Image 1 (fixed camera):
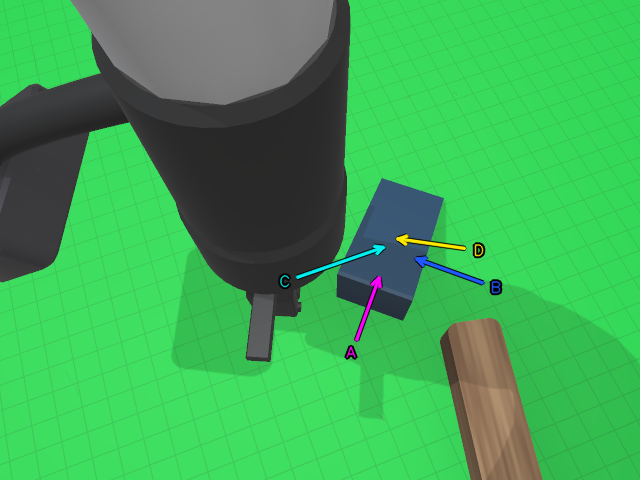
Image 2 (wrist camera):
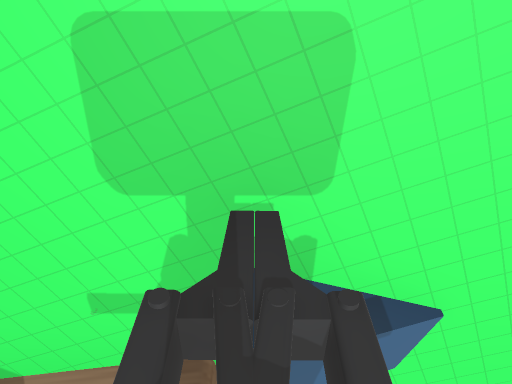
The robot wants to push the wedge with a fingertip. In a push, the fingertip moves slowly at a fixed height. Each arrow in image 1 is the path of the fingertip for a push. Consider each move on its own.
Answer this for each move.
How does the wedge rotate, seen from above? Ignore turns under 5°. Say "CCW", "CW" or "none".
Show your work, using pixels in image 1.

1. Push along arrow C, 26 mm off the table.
Center of mass: (387, 255)
Path: (297, 277) to (383, 247)
Looking along the push, its line passes 1 mm left of the center of mass.
The fingertip meets that side 41° from head-on, so it slides along it, and the force ends up right of the center of mass.
That turns it counterclockwise.
Answer: CCW

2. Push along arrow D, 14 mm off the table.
Center of mass: (387, 255)
Path: (464, 248) to (398, 238)
Looking along the push, its line passes 10 mm right of the center of mass.
Pushing on the right turns it counterclockwise.
Answer: CCW
